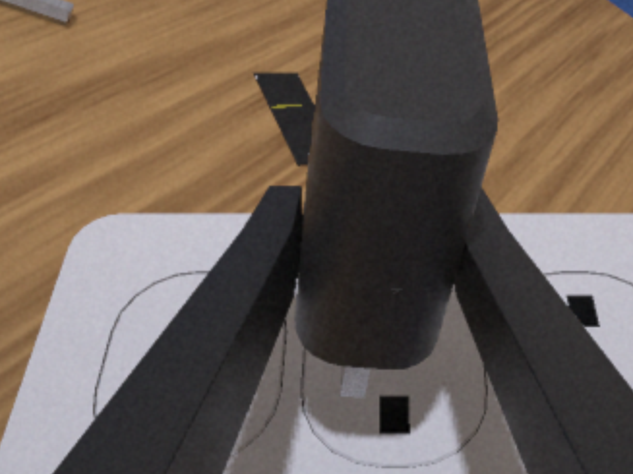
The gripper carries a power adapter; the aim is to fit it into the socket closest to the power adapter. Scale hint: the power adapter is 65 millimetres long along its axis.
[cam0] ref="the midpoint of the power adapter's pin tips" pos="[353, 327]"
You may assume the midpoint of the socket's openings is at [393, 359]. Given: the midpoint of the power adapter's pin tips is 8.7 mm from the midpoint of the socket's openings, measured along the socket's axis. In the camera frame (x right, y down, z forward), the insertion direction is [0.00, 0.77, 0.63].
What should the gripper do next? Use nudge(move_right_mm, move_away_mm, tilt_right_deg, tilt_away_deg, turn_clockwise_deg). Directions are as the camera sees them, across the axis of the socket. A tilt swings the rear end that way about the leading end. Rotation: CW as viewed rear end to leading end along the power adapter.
nudge(7.2, -0.7, -7, -1, 0)

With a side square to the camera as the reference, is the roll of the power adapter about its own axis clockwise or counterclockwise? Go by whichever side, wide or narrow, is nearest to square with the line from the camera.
counterclockwise

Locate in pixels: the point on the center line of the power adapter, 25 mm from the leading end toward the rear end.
[371, 231]

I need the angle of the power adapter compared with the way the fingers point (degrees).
67 degrees

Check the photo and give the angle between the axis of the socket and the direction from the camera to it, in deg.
34 degrees

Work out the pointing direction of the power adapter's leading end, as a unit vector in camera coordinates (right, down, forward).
[-0.13, 0.77, 0.62]

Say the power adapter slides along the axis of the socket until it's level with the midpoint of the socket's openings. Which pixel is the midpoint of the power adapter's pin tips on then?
[354, 356]
